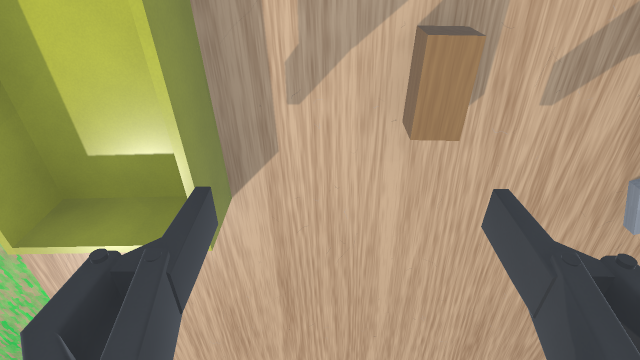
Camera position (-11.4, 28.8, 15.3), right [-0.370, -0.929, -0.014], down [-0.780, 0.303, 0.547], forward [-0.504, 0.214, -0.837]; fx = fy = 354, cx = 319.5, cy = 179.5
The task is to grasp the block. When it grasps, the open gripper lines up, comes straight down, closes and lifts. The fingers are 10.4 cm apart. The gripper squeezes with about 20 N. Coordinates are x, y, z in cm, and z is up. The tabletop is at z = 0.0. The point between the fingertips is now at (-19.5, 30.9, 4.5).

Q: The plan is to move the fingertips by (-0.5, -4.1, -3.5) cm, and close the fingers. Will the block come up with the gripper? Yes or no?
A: Yes
